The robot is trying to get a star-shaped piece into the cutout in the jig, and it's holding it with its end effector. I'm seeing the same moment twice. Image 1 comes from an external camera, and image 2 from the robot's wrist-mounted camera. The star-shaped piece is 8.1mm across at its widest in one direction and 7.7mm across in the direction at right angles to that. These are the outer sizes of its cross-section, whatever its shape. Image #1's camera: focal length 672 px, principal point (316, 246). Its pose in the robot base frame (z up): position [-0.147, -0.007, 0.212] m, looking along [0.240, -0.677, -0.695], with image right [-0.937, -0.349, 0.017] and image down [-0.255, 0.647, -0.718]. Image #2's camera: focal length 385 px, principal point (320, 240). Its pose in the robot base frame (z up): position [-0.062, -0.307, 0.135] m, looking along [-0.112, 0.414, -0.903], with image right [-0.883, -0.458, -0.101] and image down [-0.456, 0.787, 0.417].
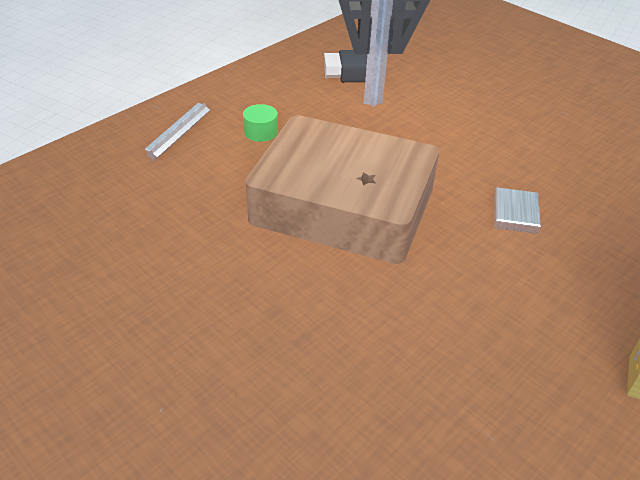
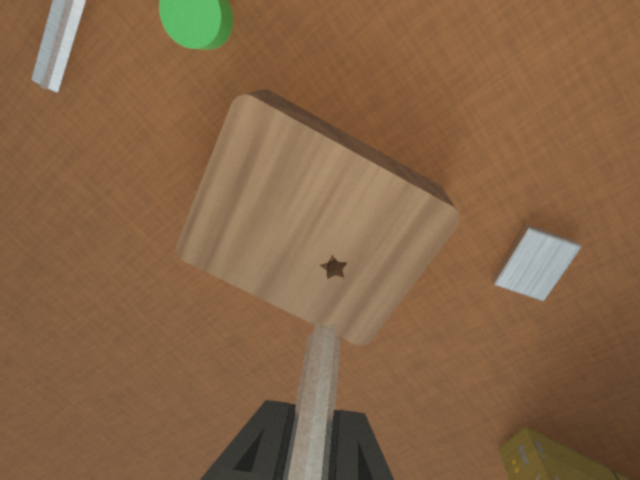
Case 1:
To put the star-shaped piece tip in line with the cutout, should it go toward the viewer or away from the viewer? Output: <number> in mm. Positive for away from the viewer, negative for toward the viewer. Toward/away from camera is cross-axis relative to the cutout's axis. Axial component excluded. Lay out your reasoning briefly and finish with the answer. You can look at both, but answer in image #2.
Image #2: leading end at (324, 333), cutout at (334, 267)
Image #1: leading end at (372, 102), cutout at (366, 178)
Let g be the gap along the axis, d the offset away from image #2's camera, and s the offset to the right in image #2
s ≈ 0.0 mm
In image #2 it looks 16.5 mm out along the axis: 0.49 g + 0.87 d = 16.5
In image #1 it looks 32.6 mm out along the axis: 0.79 g - 0.61 d + 0.08 s = 32.6
Solving: g = 39.0 mm, d = -3.0 mm
So: 3.0
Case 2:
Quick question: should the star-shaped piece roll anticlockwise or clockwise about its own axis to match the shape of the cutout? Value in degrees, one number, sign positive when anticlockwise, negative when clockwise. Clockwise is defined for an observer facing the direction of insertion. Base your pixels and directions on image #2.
-23
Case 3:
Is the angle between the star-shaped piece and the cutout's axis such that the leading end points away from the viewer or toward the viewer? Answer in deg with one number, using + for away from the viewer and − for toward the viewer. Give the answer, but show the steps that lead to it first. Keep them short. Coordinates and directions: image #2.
If it were straight, the star-shaped piece would be seen about 39° from end-on
It's seen about 38° from end-on
Its back end leans 39 - 38 = 1° toward the viewer, so its leading end points away from the viewer
So: 1
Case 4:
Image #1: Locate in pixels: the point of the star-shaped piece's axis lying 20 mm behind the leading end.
(376, 59)
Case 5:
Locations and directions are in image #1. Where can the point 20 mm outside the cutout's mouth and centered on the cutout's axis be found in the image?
(369, 143)
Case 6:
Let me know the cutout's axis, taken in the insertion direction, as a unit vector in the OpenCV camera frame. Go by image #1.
[-0.02, 0.72, 0.70]
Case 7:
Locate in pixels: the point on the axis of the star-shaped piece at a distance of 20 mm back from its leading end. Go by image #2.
(316, 395)
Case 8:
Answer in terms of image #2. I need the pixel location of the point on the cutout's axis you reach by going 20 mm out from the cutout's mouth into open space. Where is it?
(329, 300)
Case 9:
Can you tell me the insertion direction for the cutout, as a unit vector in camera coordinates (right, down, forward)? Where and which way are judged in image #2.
[0.10, -0.42, 0.90]
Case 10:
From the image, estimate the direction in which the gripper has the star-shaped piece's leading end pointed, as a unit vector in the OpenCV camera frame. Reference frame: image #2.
[0.10, -0.41, 0.91]
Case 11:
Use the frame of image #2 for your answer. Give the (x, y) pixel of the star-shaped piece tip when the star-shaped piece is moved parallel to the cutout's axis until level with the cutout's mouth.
(335, 260)
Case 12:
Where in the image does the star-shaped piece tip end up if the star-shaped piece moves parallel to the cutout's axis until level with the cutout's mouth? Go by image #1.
(366, 175)
